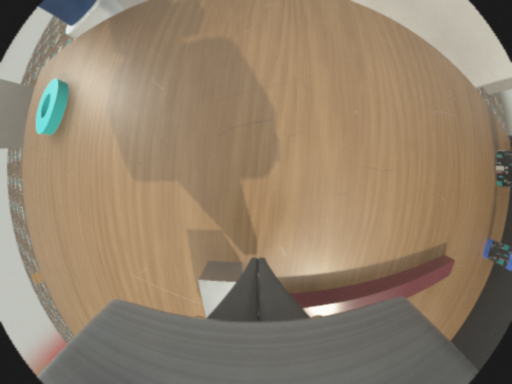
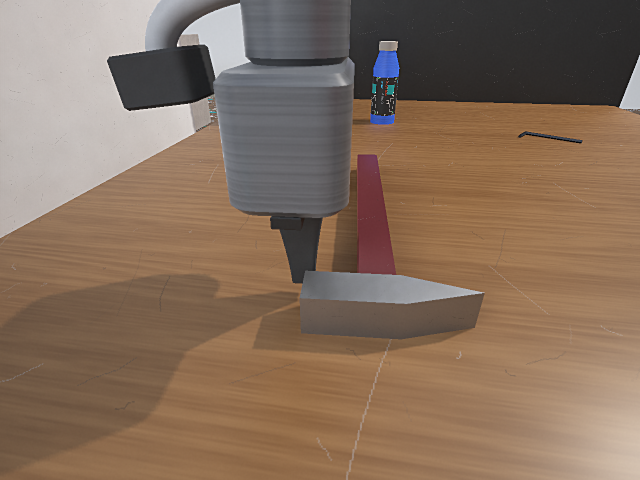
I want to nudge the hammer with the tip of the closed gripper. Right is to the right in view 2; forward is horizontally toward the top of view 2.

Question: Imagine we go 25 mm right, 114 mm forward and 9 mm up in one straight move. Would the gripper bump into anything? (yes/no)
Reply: no
